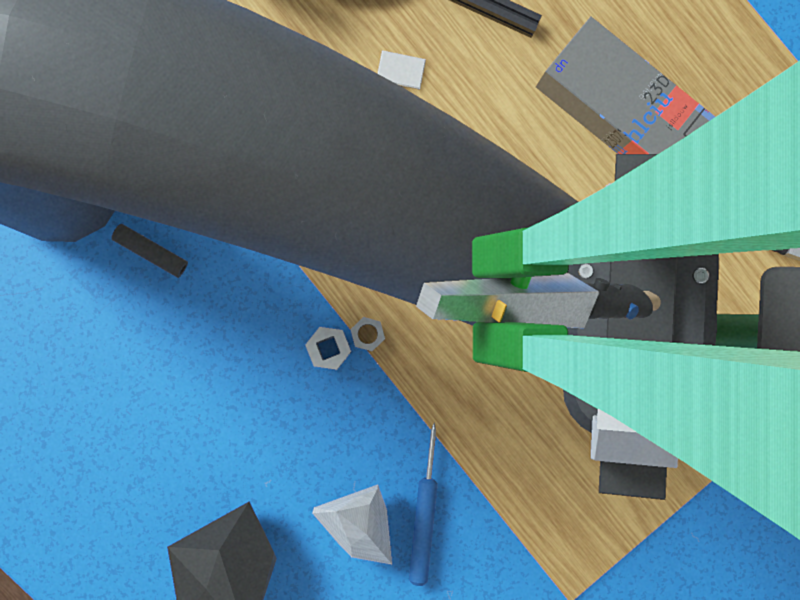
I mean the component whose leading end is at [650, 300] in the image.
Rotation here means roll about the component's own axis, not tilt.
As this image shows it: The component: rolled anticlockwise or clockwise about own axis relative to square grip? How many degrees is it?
clockwise, 27°
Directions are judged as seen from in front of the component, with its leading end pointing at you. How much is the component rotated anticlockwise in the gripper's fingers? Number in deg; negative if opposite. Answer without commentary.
+27
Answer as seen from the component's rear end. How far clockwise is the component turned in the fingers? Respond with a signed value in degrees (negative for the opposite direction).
+27
